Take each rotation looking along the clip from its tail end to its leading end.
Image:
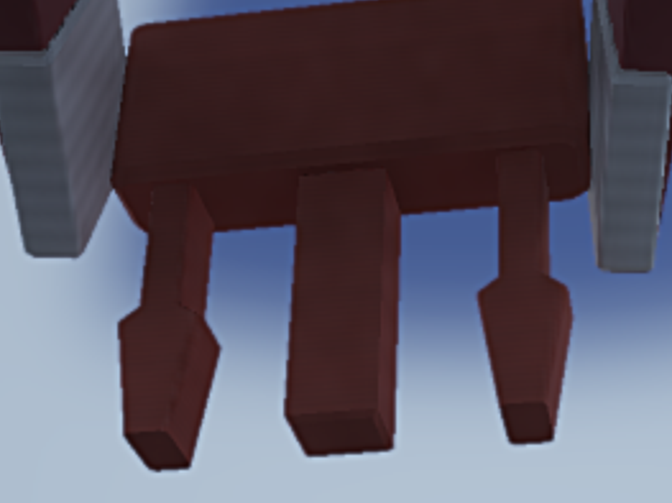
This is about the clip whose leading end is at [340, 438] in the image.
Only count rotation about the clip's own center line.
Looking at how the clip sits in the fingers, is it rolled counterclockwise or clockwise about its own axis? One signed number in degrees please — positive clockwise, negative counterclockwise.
9.7
